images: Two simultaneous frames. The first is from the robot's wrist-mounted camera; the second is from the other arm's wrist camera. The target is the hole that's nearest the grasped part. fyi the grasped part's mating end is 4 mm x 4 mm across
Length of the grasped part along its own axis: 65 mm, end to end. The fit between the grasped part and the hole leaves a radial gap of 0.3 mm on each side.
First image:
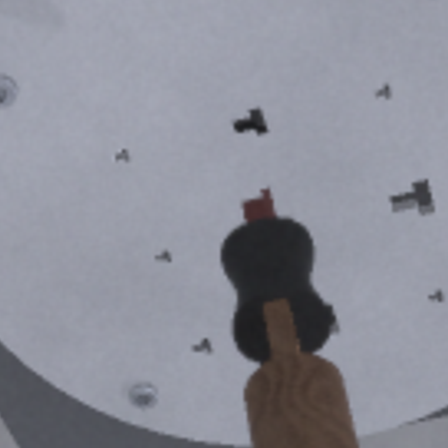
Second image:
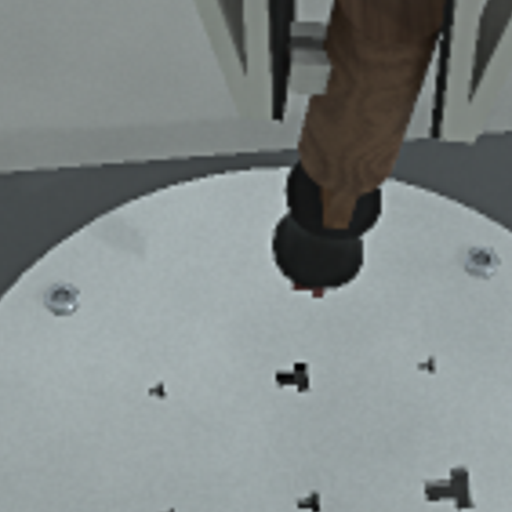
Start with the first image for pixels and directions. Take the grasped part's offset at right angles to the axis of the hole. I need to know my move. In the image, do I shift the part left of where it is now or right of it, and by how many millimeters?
Left of it, 1 mm
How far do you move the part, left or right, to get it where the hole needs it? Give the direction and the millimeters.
1 mm left
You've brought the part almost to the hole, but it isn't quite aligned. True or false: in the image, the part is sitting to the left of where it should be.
False
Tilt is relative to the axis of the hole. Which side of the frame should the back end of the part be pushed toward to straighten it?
Left
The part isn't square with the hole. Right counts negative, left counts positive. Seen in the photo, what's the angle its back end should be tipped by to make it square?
7°
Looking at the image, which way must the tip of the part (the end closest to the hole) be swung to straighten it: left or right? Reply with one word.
right
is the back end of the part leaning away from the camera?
yes
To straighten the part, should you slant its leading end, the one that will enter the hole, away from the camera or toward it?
away
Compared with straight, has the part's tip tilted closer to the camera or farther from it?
Closer to the camera.
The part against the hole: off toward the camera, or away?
toward the camera
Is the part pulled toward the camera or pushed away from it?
pulled
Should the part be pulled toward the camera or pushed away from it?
pushed
